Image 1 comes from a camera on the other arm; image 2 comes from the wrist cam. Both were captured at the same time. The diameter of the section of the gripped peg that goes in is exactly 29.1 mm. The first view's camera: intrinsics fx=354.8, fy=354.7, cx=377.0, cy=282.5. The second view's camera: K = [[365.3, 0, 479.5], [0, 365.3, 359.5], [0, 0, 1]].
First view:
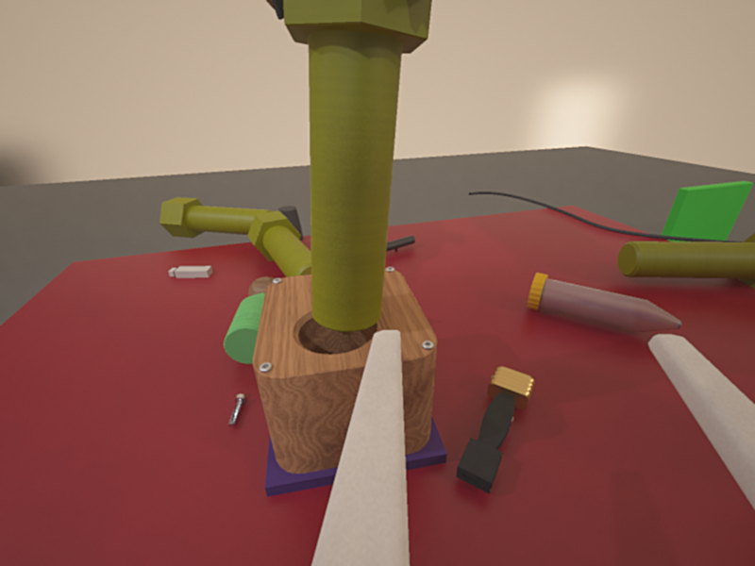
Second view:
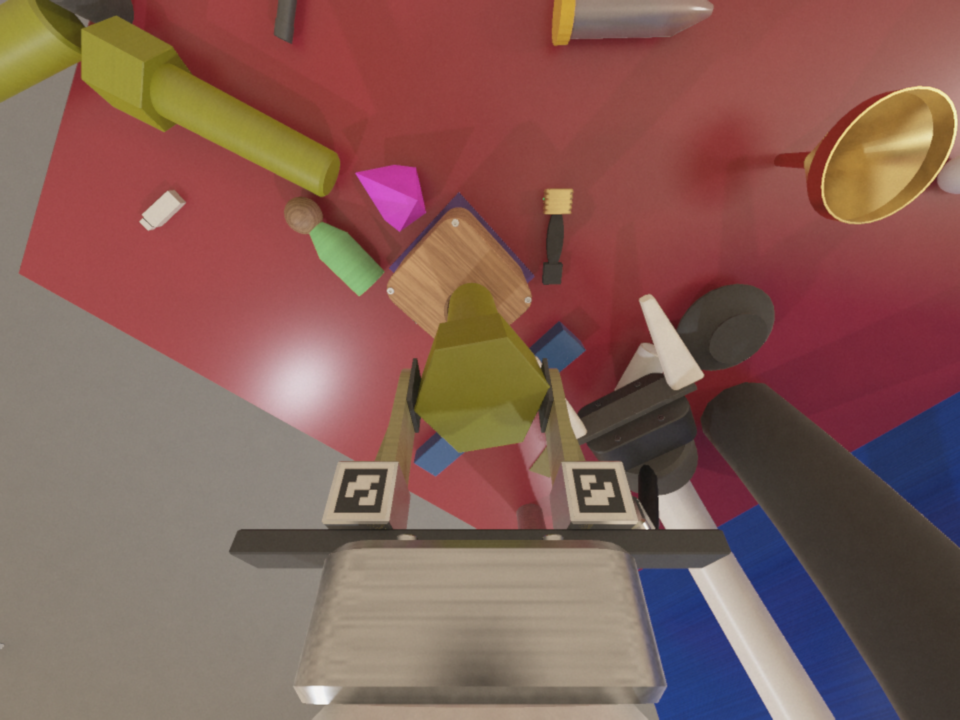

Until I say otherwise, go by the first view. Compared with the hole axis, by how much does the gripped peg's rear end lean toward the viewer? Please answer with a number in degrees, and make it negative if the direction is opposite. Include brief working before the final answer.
If it were straight, the gripped peg would be seen about 56° from end-on
It's seen about 60° from end-on
Its rear end leans 60 - 56 = 4° away from the viewer, so its tip points toward the viewer
Answer: -4
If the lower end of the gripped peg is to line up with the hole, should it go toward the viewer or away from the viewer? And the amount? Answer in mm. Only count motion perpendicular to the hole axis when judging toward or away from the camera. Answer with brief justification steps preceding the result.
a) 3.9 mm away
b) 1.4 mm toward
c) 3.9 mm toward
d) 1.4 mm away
The first view: tip at (346,316), hole at (335,327)
The second view: tip at (471,304), hole at (469,312)
Let g be the gap along the axis, d the offset away from the first view's camera, and s the offset to the right in the first view
s ≈ 5.1 mm
In the first view it looks 4.0 mm out along the axis: 0.82 g + 0.58 d - 0.01 s = 4.0
In the second view it looks -5.1 mm out along the axis: 0.37 g - 0.67 d - 0.64 s = -5.1
Solving: g = 2.2 mm, d = 3.9 mm
Answer: c
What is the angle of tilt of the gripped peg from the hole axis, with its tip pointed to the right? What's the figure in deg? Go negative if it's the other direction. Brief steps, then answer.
Tip at (346,316)
50 mm back along its center line: (350,197)
If it were straight, that would be at (338,199)
The difference has a component of 13.0 px to the right
At about 2.77 px/mm, that's 13.0 / 2.77 = 4.7 mm
Its rear end leans asin(4.7 / 50) = 5° that way, so its tip points to the left
Answer: -5
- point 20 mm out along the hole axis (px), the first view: (331,284)
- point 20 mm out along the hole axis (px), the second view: (469,323)
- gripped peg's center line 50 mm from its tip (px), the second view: (474,328)
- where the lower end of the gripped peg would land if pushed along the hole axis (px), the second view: (471,303)
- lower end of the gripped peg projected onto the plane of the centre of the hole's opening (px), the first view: (347,320)
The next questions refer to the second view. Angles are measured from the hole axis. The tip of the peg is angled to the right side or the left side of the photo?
It is angled to the left side.
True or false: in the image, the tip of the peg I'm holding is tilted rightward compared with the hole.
False
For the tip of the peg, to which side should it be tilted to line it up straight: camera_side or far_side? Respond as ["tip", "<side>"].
["tip", "camera_side"]
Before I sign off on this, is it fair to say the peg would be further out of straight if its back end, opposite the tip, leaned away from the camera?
No
